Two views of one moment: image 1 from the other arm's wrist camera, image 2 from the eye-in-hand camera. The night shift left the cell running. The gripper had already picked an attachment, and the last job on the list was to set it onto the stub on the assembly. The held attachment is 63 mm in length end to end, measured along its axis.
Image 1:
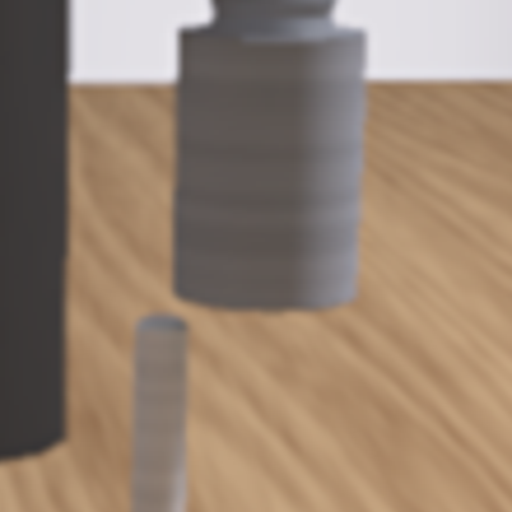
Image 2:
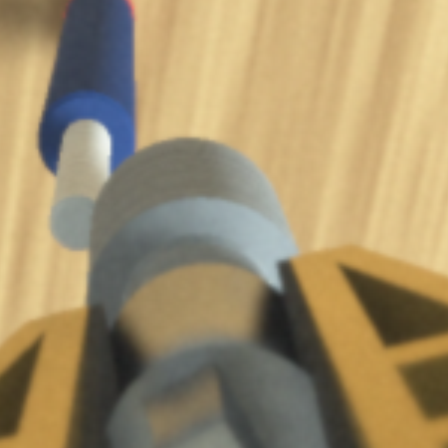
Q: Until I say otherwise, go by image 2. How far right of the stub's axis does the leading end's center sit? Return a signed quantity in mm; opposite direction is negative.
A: 9.5
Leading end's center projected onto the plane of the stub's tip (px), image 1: (262, 314)
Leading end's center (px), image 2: (187, 233)
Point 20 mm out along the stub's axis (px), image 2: (70, 293)
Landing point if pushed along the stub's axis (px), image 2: (186, 227)

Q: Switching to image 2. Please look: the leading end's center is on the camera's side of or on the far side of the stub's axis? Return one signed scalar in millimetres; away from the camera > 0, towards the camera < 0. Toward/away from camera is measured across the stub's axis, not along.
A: 0.3
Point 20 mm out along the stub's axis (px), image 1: (167, 95)

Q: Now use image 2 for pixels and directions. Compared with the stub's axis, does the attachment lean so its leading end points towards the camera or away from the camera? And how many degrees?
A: Away, 1.5 degrees
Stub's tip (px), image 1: (162, 319)
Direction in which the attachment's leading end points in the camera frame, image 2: [-0.05, -0.34, 0.94]
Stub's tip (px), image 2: (77, 225)
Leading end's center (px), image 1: (263, 295)
